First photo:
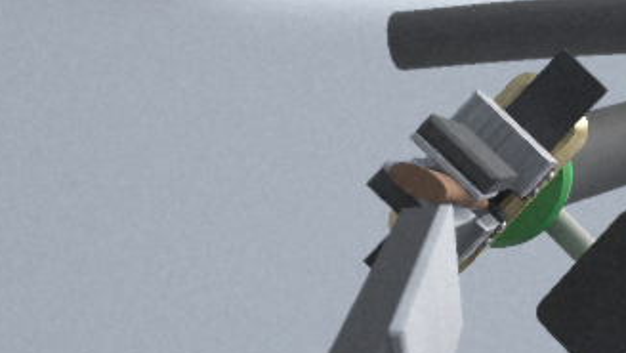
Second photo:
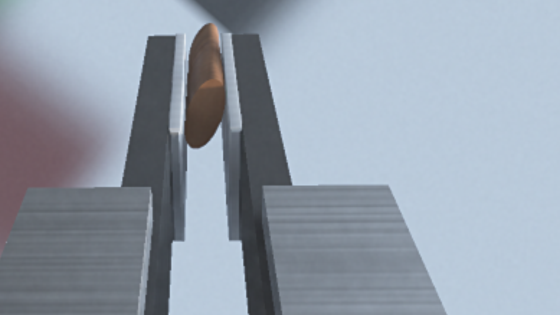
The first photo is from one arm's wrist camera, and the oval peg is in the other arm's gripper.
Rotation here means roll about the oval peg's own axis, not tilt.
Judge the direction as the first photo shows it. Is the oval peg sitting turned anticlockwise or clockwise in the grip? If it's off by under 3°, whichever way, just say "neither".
Anticlockwise
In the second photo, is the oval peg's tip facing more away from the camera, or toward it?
Away
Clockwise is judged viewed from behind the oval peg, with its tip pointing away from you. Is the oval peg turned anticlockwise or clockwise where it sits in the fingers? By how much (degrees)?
Clockwise, 18°
